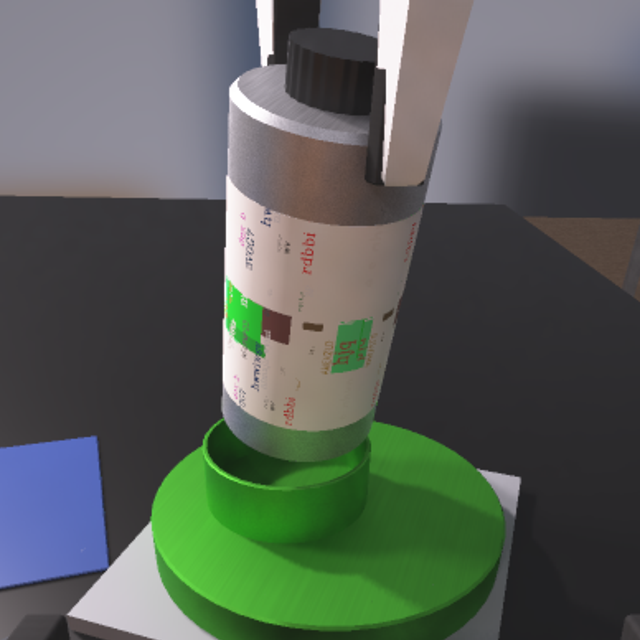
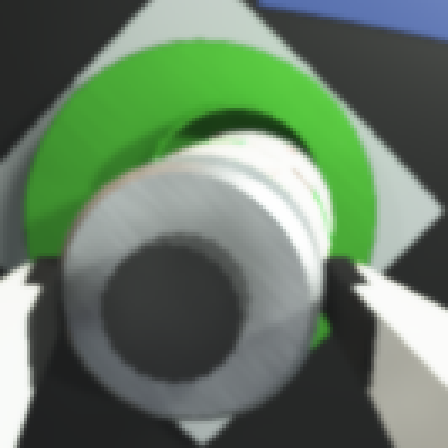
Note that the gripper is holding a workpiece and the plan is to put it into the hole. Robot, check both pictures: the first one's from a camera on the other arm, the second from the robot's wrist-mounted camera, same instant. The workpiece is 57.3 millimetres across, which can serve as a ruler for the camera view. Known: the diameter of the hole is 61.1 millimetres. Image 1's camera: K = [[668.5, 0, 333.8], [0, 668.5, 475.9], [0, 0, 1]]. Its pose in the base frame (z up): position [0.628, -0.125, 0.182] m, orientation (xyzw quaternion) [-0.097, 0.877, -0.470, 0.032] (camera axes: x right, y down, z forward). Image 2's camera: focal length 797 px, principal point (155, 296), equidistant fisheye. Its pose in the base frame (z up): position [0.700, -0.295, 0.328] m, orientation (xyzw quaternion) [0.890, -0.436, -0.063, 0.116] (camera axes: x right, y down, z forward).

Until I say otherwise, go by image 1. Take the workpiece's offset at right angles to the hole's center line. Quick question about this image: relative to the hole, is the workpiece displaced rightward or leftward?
It's displaced rightward.
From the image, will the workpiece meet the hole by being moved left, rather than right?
Yes
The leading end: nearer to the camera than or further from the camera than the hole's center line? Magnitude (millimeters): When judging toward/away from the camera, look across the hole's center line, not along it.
5.5 mm further
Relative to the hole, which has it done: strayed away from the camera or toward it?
away
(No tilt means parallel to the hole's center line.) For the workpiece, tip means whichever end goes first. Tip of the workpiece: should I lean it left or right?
Right.
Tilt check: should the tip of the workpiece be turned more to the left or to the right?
right
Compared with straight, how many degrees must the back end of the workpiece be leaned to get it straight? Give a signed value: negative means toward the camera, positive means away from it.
+12°
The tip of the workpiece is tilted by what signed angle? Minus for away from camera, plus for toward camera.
-12°
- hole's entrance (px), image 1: (287, 441)
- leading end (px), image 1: (297, 412)
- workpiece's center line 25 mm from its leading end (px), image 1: (304, 359)
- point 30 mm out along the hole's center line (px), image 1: (287, 369)
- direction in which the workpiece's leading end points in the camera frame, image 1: [-0.14, 0.69, 0.71]
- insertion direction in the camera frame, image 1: [-0.04, 0.83, 0.56]
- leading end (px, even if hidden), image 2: (248, 215)
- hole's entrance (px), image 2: (236, 194)
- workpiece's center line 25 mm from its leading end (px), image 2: (238, 227)
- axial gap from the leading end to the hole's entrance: 9.5 mm
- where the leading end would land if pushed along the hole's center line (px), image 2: (245, 210)
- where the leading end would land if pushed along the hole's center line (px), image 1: (297, 434)
